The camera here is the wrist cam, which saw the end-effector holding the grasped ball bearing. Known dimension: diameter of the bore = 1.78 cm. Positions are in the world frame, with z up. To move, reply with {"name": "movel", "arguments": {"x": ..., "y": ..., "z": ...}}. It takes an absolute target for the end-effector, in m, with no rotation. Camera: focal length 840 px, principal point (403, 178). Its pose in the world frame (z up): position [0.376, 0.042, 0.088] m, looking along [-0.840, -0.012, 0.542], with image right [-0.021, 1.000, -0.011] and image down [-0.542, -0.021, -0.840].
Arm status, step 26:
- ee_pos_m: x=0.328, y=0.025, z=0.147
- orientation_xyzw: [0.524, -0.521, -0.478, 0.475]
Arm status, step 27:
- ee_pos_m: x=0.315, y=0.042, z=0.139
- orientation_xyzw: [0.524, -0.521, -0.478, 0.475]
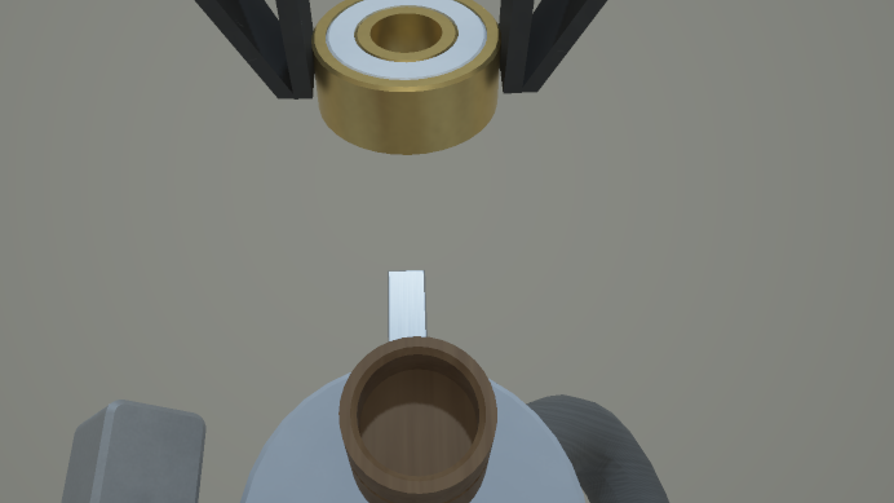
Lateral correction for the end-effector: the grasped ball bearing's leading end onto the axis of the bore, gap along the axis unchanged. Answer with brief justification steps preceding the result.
Now at x=0.315, y=0.042, z=0.139
Move by x=0.000, y=0.000, z=-0.014
x: 0.315 + 0.000 = 0.315
y: 0.042 + 0.000 = 0.042
z: 0.139 - 0.014 = 0.125
Answer: {"name": "movel", "arguments": {"x": 0.315, "y": 0.042, "z": 0.125}}
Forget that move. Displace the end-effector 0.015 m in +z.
{"name": "movel", "arguments": {"x": 0.315, "y": 0.042, "z": 0.154}}
